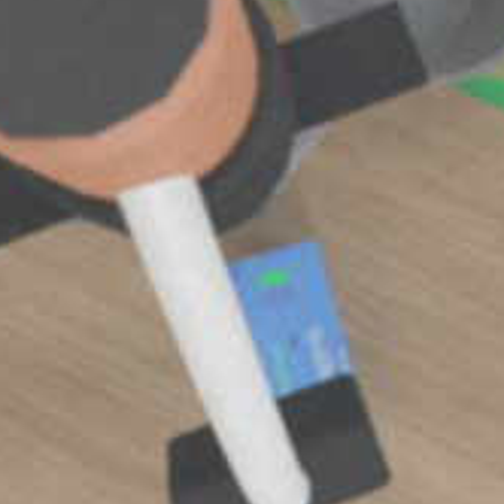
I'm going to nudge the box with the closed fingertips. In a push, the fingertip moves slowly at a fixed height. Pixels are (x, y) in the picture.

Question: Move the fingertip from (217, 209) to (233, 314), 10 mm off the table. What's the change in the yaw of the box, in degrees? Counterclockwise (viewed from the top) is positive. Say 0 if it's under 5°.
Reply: 19
